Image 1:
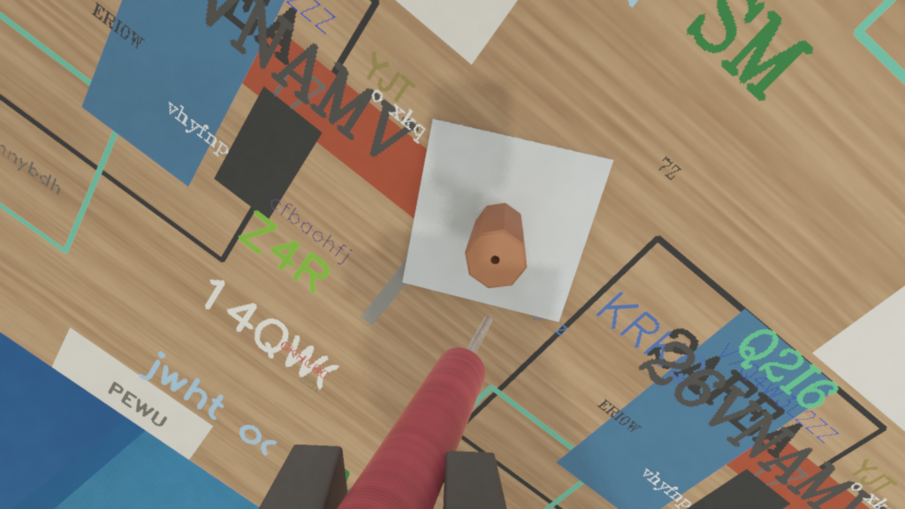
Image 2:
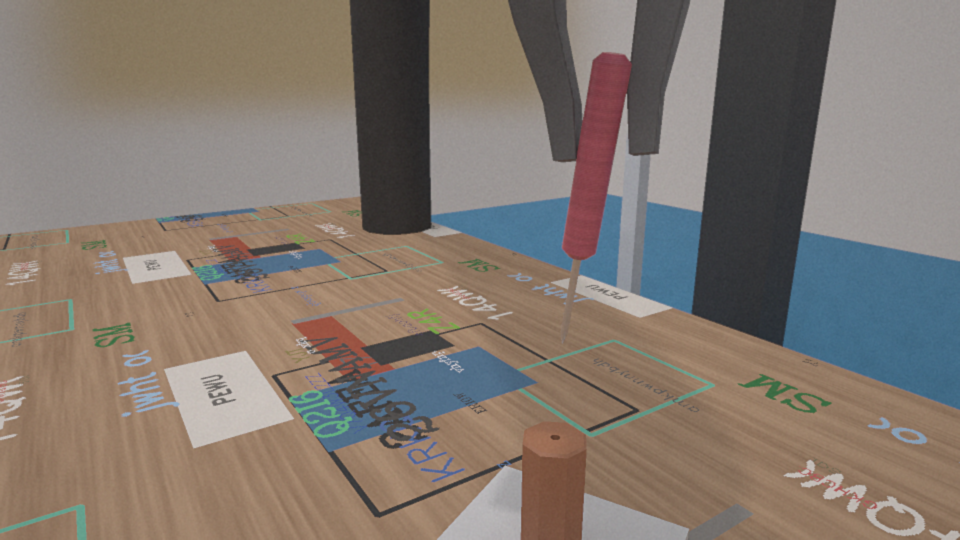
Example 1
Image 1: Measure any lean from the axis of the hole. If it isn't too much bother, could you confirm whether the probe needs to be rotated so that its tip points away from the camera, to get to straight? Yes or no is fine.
No
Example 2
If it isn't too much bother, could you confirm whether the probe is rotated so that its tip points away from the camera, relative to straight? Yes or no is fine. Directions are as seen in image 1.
Yes
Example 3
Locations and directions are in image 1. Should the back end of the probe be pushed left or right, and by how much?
Right, 8.2°
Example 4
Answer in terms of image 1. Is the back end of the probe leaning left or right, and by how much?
Left, 8.2°
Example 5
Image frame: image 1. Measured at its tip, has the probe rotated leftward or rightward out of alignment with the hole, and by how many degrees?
Rightward, 8.2°
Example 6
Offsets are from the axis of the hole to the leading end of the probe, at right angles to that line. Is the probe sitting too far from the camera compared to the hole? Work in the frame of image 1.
Yes
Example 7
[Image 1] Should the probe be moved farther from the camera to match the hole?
No
